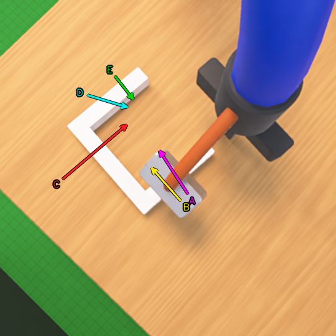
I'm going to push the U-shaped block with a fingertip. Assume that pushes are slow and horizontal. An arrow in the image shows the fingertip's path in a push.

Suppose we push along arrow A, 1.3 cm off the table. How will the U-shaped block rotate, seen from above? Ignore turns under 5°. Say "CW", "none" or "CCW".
CCW
